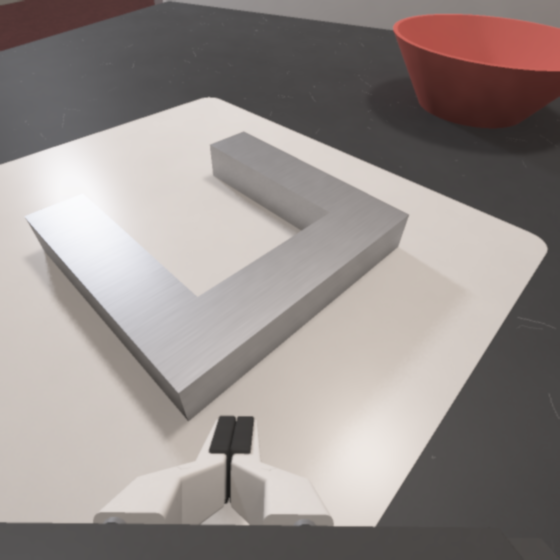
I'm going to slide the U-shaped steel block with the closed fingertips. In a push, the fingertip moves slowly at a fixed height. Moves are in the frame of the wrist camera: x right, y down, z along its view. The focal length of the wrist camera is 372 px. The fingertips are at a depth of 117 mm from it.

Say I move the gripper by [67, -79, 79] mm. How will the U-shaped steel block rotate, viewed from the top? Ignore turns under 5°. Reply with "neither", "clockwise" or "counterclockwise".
counterclockwise
